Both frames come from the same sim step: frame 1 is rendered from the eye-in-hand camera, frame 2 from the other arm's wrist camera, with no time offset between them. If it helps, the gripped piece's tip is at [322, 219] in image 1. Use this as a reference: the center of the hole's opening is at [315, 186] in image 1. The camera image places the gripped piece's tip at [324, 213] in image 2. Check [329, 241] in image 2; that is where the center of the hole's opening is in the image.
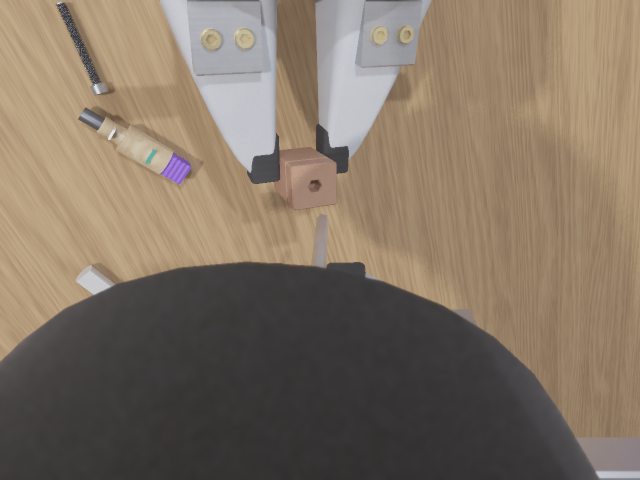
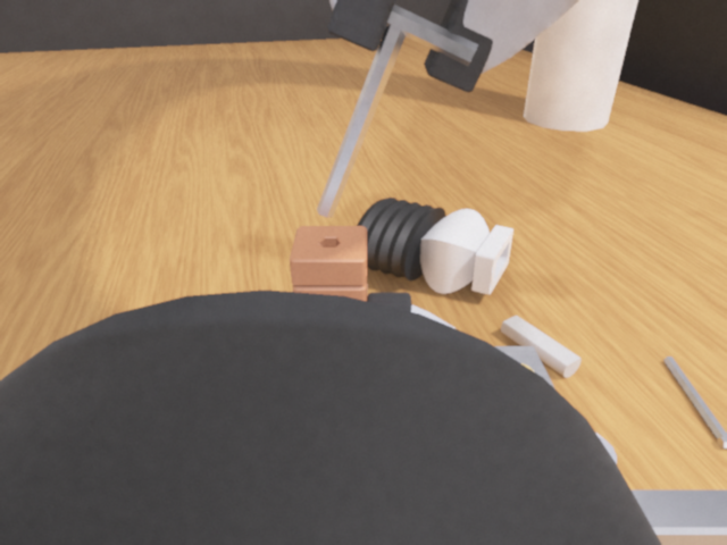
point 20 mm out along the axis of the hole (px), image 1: [339, 207]
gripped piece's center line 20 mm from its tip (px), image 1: [320, 246]
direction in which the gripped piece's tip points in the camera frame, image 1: [0.02, -0.40, 0.91]
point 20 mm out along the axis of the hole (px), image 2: [324, 143]
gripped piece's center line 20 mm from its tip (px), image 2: [358, 127]
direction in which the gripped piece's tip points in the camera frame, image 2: [-0.37, 0.78, 0.50]
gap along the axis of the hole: 0.7 mm
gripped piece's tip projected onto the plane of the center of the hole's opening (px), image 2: [324, 216]
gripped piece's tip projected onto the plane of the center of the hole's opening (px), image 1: [321, 218]

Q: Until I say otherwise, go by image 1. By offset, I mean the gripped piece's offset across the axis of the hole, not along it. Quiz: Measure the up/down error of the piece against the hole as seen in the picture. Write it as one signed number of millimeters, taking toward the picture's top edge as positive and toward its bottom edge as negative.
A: -10.5 mm

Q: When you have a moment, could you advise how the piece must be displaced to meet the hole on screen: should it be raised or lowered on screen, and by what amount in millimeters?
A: Raised, 10.5 mm

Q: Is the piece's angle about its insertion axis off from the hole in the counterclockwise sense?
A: No.

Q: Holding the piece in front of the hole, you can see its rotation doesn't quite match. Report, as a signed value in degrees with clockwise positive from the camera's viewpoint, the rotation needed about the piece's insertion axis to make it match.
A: -14 degrees

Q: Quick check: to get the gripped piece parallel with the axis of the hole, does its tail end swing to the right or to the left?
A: right

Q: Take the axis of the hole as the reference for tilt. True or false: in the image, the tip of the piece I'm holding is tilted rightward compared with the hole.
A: True

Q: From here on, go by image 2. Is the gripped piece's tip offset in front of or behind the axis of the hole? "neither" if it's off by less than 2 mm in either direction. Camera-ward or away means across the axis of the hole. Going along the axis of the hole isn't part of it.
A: behind

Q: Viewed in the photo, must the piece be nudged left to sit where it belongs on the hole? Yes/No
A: No

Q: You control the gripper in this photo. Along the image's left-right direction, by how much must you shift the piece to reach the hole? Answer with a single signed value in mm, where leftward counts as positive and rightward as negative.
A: -0.8 mm
